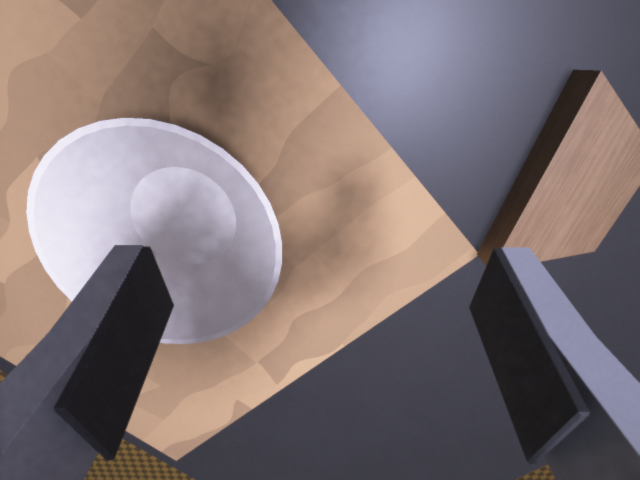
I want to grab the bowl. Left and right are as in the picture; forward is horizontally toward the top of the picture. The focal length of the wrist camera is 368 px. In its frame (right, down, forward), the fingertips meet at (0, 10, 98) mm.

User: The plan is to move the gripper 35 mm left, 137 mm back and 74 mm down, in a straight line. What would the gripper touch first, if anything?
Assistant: Nothing

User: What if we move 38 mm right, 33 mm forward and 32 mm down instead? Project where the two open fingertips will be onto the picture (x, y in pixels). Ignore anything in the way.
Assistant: (307, 127) and (584, 128)

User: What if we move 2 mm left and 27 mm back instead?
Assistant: (174, 355) and (455, 357)

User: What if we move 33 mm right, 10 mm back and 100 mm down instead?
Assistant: (304, 191) and (465, 192)

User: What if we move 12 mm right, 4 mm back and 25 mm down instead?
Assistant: (231, 248) and (485, 249)

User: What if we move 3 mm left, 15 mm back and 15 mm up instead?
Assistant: (138, 359) and (477, 361)

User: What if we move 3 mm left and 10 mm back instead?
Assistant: (157, 306) and (460, 308)

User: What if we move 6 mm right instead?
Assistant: (188, 277) and (504, 279)

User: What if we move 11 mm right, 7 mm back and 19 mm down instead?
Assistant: (226, 263) and (487, 264)
